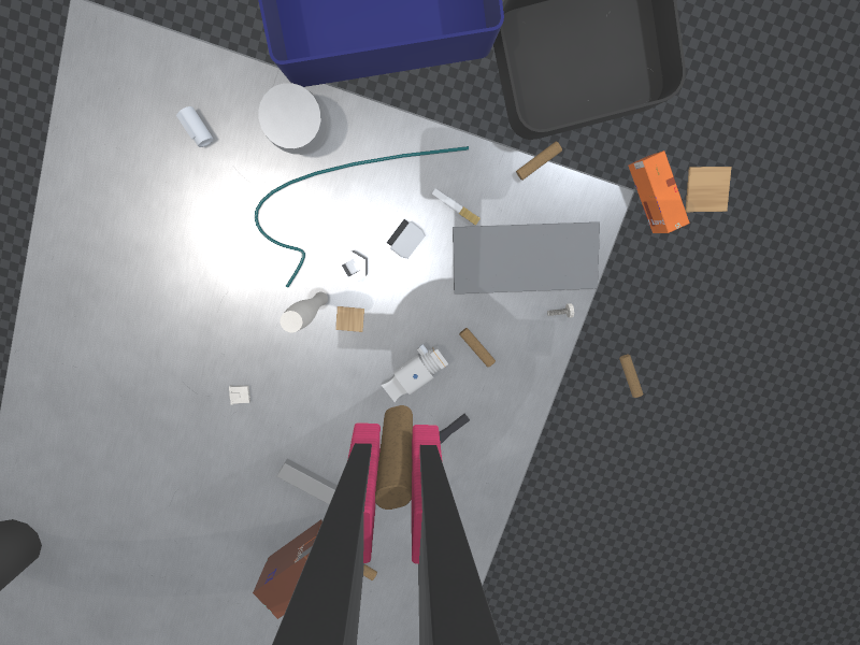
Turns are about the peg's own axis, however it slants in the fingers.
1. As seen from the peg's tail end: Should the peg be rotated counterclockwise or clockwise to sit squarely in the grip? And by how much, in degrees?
Clockwise, 18 deg
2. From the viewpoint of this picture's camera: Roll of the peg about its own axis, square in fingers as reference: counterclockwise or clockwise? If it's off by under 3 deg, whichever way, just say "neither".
Counterclockwise
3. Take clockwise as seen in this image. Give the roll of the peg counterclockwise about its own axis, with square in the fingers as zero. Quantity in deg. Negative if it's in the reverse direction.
+18
